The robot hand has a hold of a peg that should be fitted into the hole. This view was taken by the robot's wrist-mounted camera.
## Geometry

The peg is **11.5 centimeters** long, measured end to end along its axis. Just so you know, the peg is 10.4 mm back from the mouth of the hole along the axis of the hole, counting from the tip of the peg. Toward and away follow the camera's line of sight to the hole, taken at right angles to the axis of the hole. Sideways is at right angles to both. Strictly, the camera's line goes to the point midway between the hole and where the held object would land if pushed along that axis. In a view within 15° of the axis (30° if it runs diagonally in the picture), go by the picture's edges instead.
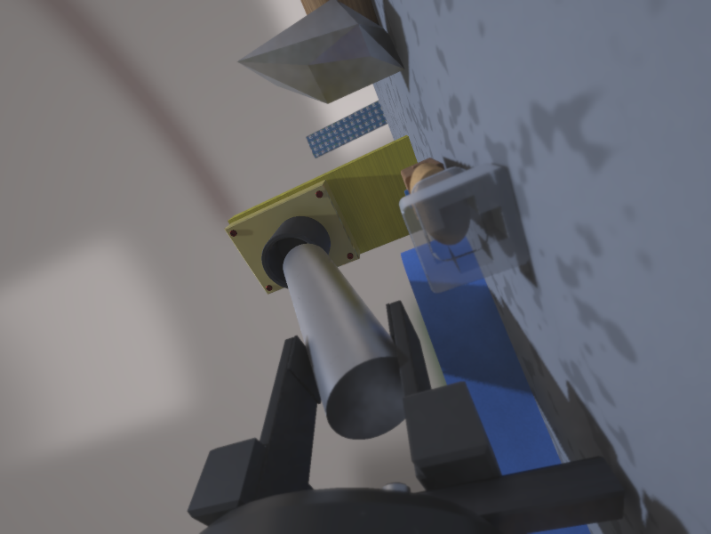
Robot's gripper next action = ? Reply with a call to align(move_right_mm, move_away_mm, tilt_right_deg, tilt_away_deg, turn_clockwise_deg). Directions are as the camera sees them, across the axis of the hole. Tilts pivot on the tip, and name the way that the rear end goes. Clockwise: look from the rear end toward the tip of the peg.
align(-8.9, 7.6, -16, 15, 0)
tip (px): (307, 266)
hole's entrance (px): (292, 262)
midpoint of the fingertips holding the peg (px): (352, 339)
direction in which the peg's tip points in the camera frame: [-0.31, -0.33, 0.89]
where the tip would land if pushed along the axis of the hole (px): (309, 259)
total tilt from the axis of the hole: 21°
